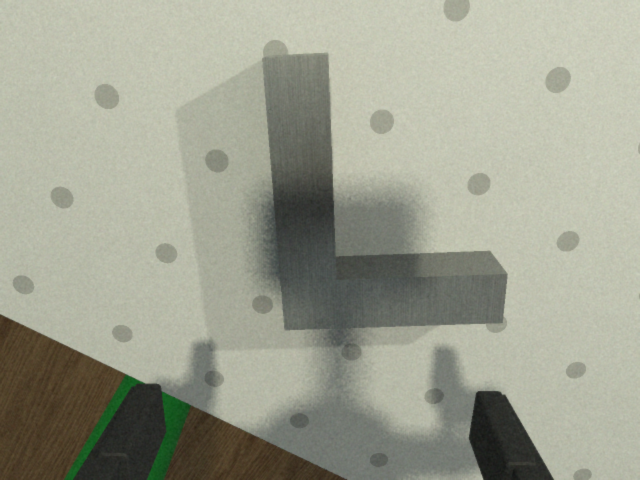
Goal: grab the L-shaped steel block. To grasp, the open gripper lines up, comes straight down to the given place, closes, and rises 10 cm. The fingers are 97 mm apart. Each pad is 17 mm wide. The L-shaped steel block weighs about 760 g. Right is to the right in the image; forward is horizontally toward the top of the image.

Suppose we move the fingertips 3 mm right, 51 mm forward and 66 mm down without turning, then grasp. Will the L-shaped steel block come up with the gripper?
Yes

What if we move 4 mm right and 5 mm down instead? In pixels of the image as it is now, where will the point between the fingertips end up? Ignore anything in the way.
(331, 402)
